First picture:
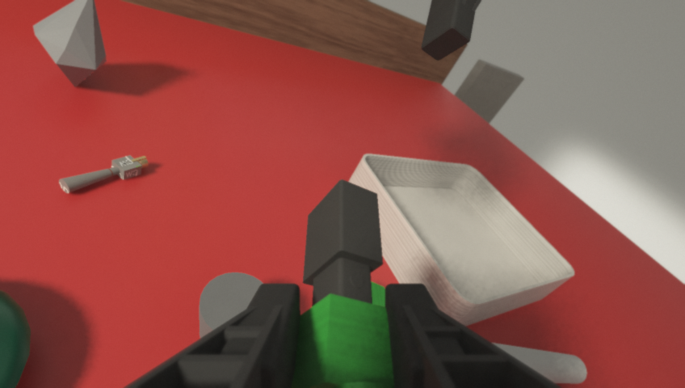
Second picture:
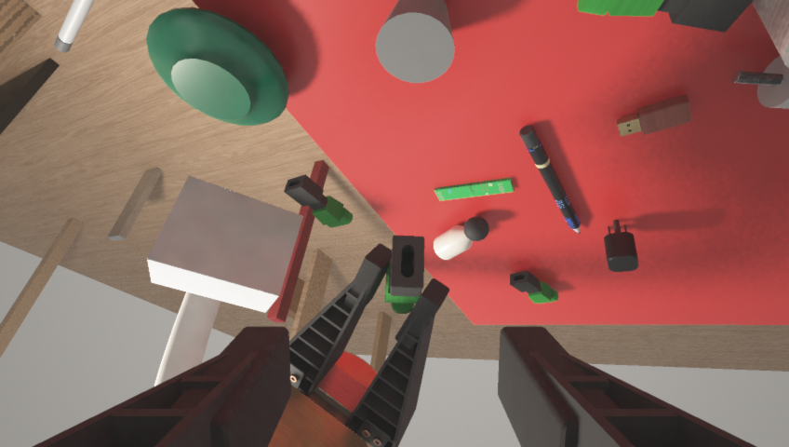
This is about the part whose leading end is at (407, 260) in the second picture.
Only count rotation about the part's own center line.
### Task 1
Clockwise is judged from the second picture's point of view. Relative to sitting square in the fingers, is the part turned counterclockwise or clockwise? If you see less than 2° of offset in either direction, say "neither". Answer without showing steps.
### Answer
counterclockwise

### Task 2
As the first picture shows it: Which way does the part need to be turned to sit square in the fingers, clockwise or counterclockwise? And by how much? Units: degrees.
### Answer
31° counterclockwise

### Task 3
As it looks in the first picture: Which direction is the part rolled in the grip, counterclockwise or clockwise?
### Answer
clockwise

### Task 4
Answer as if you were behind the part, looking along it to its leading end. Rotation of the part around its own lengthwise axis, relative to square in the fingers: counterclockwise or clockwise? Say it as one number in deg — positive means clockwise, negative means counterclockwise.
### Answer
31
